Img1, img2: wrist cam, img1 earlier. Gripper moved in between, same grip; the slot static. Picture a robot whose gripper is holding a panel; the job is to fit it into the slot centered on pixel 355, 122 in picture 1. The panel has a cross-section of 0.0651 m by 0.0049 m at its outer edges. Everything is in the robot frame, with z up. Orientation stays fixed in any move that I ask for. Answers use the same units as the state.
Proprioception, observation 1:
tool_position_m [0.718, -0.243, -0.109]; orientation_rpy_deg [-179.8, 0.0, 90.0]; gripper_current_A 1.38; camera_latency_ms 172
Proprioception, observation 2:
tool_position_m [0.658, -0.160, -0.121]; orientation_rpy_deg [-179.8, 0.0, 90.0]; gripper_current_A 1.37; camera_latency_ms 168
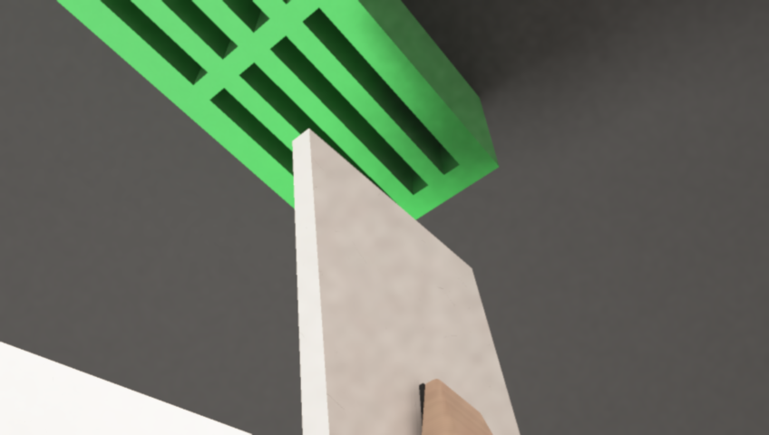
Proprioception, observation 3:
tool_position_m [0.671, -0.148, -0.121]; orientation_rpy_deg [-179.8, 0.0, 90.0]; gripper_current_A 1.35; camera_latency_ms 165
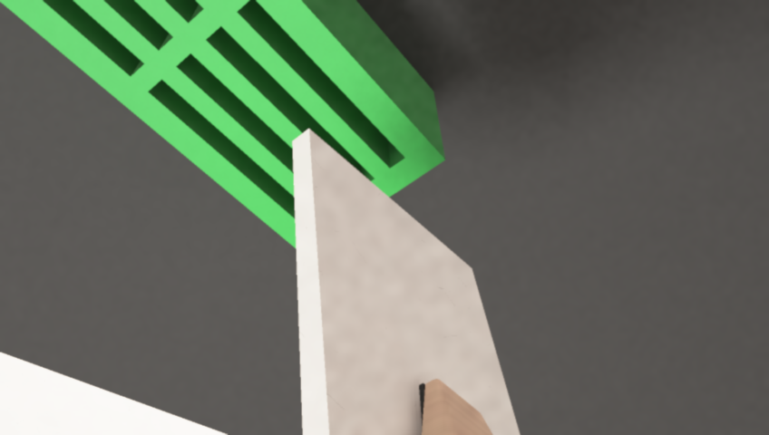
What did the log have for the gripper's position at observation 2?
[0.658, -0.160, -0.121]
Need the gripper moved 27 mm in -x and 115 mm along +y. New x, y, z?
[0.644, -0.033, -0.121]
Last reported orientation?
[-179.8, 0.0, 90.0]
